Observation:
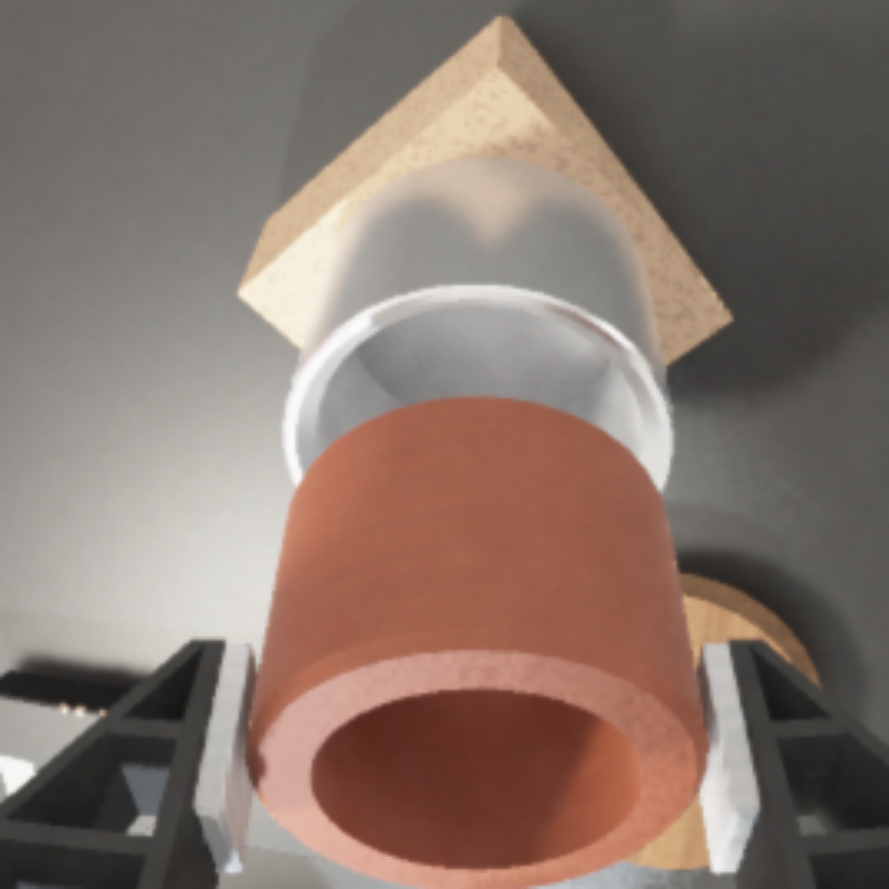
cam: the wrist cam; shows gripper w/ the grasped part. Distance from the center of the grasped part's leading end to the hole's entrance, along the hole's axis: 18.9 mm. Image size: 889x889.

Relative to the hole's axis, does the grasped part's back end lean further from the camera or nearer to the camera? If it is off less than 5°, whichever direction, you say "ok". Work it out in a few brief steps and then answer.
If it were straight, the grasped part would be seen about 44° from end-on
It's seen about 44° from end-on
Its back end leans 44 - 44 = 0°
Final answer: ok
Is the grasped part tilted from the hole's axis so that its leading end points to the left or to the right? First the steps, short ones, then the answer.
Leading end at (477, 550)
20 mm back along its center line: (477, 723)
If it were straight, that would be at (469, 723)
The difference has a component of 8.1 px to the right
At about 12.6 px/mm, that's 8.1 / 12.6 = 0.6 mm
Its back end leans asin(0.6 / 20) = 2° that way, so its leading end points to the left
Final answer: Left
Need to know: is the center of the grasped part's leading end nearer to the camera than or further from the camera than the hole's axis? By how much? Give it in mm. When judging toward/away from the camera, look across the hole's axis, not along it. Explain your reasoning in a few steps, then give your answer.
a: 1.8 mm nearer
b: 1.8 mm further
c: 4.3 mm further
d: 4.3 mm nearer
Leading end at (477, 550), hole at (478, 456)
Gap along the axis ≈ 18.9 mm
Pushed straight in, it lands at (482, 424)
Its miss has a component of 31.7 px nearer to the camera
Scale that way ≈ 7.3 px/mm
Offset = 31.7 / 7.3 = 4.3 mm
Final answer: d
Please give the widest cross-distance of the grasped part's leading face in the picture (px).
382
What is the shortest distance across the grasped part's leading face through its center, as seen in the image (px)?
274
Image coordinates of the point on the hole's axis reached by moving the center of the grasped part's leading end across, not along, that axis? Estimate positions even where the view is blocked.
(471, 582)
